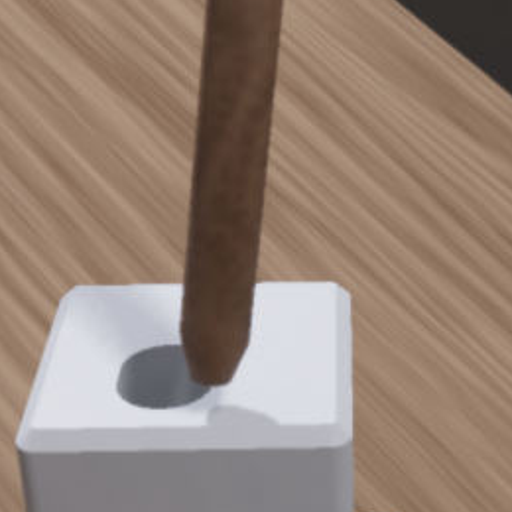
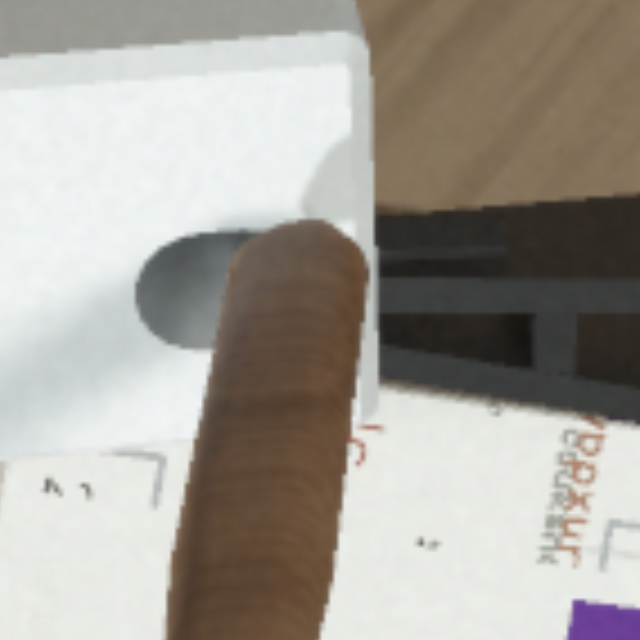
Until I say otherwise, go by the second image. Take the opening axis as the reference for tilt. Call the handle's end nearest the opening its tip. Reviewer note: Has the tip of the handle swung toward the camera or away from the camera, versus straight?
The tip has swung 9° away from the camera.

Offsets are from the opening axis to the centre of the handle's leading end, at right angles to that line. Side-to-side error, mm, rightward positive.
5.5 mm

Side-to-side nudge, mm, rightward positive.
-5.5 mm

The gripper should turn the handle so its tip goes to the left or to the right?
So the tip goes to the left.

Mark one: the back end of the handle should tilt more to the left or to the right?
right

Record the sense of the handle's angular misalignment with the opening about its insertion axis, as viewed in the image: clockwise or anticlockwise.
anticlockwise

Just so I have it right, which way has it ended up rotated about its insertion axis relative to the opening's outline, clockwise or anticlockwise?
Anticlockwise

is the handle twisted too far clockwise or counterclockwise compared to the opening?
counterclockwise

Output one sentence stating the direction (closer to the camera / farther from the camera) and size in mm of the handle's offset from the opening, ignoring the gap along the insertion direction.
The handle is 4.0 mm closer to the camera.
